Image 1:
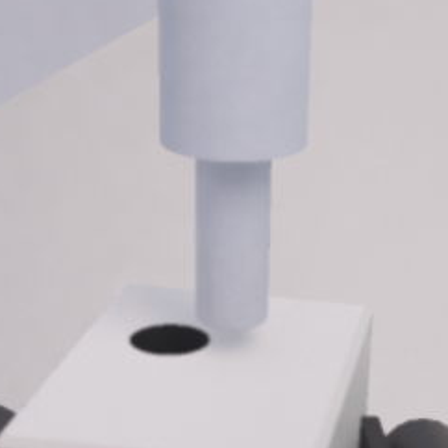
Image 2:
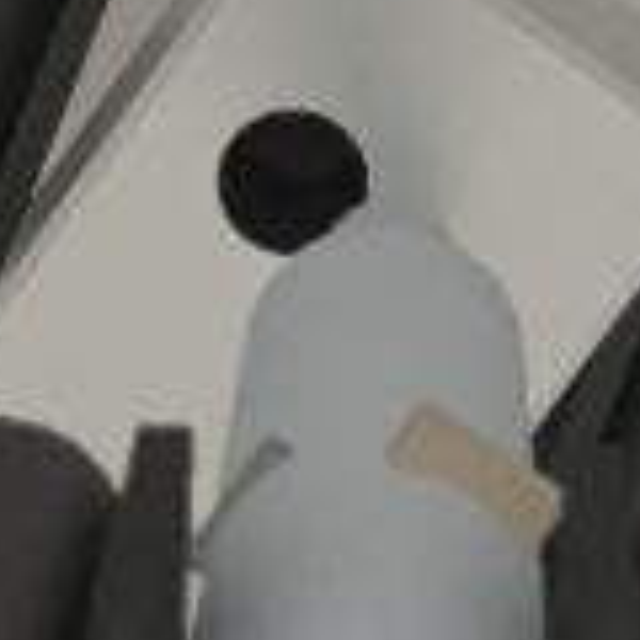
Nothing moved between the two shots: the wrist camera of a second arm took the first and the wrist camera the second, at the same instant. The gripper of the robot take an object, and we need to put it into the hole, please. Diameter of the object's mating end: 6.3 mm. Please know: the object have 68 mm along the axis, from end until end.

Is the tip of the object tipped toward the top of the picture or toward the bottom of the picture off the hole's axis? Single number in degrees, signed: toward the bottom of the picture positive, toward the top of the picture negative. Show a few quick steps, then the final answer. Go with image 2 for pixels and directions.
Tip at (389, 263)
30 mm back along its center line: (378, 472)
If it were straight, that would be at (378, 472)
The difference has a component of 0.0 px toward the top of the picture
At about 24.44 px/mm, that's 0.0 / 24.44 = 0.0 mm
Its rear end leans asin(0.0 / 30) = 0° that way
=> 0

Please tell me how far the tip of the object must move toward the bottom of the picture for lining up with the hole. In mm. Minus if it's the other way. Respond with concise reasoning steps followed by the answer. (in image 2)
Tip at (389, 263), hole at (292, 183)
Gap along the axis ≈ 2.7 mm
Pushed straight in, it lands at (390, 248)
Its miss has a component of 66.3 px toward the bottom of the picture
Scale that way ≈ 20.52 px/mm
Offset = 66.3 / 20.52 = 3.2 mm
=> -3.2
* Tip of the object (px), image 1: (231, 316)
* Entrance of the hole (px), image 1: (169, 339)
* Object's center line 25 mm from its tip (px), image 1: (234, 21)
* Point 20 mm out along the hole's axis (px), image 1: (167, 113)
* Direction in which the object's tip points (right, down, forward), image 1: [-0.03, 0.91, 0.42]
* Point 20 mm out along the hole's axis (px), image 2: (273, 302)
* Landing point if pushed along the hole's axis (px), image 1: (231, 345)

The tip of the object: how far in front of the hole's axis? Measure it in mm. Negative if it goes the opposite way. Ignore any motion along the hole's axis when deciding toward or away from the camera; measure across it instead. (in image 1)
1.3
